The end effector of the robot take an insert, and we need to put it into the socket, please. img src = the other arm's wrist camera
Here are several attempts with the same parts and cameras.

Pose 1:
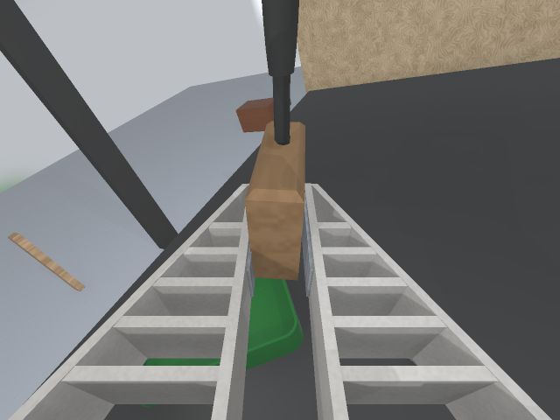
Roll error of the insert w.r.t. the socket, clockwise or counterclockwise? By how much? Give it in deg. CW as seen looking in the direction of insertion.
clockwise, 16 degrees

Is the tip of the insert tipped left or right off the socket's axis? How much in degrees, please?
right, 1 degree

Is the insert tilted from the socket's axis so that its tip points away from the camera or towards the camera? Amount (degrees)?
towards, 2 degrees

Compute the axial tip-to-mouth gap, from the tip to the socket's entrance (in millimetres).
1.7 mm

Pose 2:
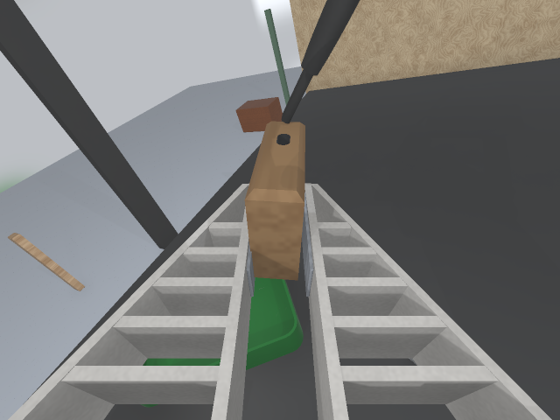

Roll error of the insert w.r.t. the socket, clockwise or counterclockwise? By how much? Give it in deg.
counterclockwise, 1 degree

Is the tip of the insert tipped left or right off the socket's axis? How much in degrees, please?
left, 24 degrees

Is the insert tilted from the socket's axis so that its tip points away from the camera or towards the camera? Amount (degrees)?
away, 3 degrees

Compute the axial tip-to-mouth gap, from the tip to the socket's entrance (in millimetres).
0.6 mm

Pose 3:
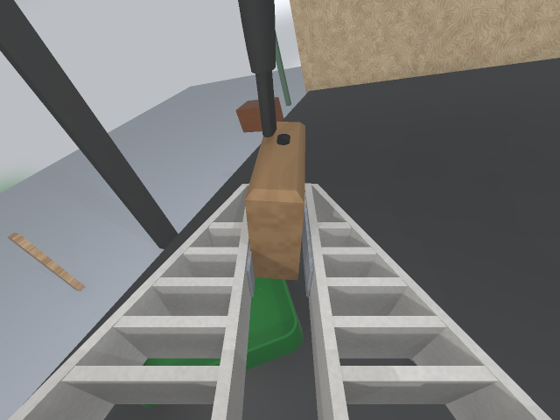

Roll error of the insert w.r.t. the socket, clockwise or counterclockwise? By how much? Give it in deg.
clockwise, 11 degrees

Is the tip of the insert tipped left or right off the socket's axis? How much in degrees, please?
right, 4 degrees

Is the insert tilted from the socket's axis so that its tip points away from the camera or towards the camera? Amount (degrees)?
0 degrees

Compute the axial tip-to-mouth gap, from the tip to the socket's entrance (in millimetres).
1.9 mm
